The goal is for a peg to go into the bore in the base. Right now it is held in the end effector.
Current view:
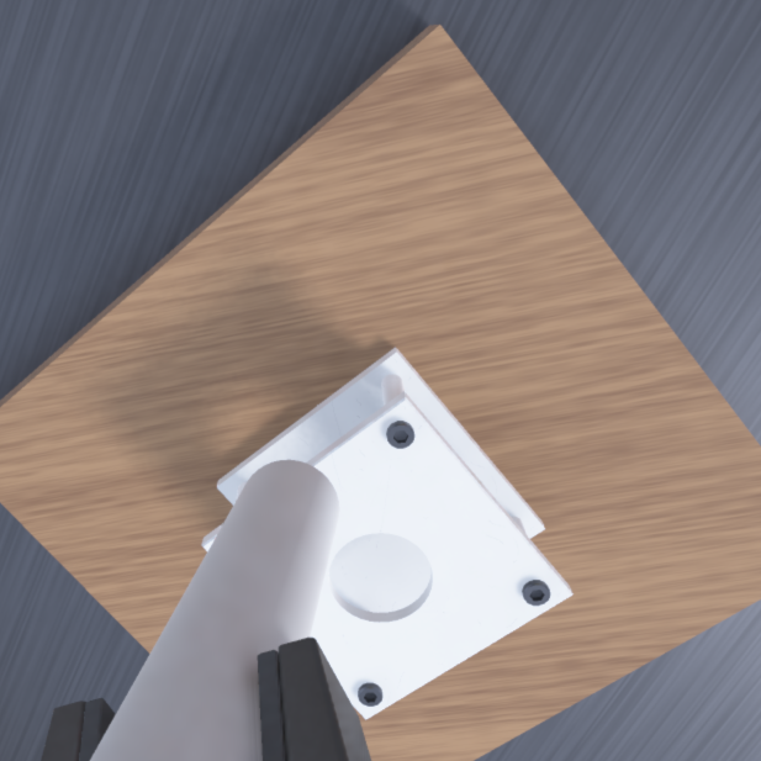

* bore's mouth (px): (380, 578)
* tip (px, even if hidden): (290, 504)
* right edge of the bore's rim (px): (432, 579)
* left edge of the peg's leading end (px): (249, 503)
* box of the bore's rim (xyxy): [328, 533, 432, 622]
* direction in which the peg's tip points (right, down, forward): [0.21, -0.23, 0.95]
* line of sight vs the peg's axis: 21°
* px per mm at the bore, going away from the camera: 4.1
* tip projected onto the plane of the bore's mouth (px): (294, 460)

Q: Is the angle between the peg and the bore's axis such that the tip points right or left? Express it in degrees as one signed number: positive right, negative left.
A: 5

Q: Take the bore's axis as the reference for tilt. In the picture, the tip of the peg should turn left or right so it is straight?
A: left

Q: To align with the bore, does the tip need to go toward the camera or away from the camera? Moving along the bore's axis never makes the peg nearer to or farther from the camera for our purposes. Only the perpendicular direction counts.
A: away

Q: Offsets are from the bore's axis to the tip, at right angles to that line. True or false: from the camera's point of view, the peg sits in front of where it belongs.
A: True

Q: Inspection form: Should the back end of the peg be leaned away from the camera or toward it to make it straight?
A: The back end should be leaned 8° away from the camera.

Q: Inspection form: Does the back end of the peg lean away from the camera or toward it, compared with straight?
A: The back end leans 8° toward the camera.
